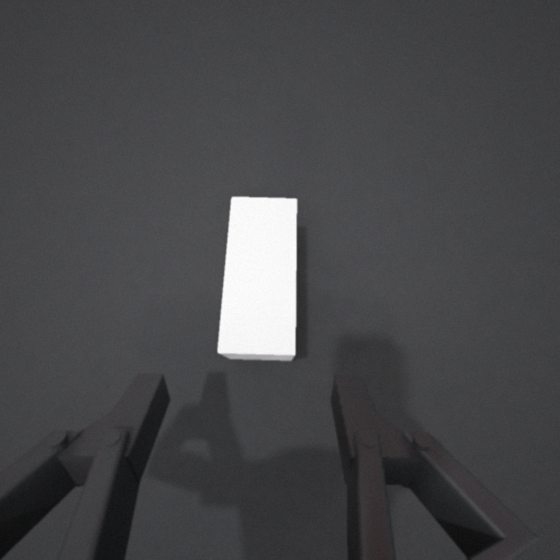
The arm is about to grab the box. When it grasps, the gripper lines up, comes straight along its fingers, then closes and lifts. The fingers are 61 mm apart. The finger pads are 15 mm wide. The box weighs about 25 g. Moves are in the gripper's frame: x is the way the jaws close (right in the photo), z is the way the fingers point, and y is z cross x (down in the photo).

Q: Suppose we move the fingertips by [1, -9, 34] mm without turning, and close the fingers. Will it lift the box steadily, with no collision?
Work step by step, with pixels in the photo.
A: Open fingertips: [189, 313] and [325, 314]
Their height above the table: 38 mm
Way in: clear.
The fingers overlap it by 6 mm from their tips.
Width at the pads: 33 mm
Once gripped, the pads press on it head-on.
Weight: about 25 g
Center of mass: [262, 281]
The pads can hold that.
Answer: Yes.
